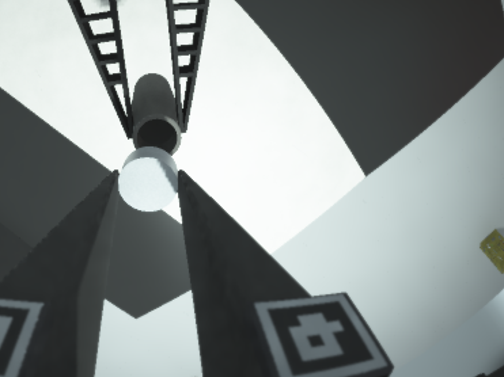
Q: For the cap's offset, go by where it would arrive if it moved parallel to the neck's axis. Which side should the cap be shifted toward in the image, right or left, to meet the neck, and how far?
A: Right, 4 mm
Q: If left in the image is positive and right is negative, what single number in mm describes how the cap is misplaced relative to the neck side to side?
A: +4 mm
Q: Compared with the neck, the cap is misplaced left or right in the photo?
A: Left
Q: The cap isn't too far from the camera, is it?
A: Yes, it is.
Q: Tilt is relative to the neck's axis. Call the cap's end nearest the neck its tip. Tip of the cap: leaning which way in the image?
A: Right
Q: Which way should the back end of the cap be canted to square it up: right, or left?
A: It should be canted right.
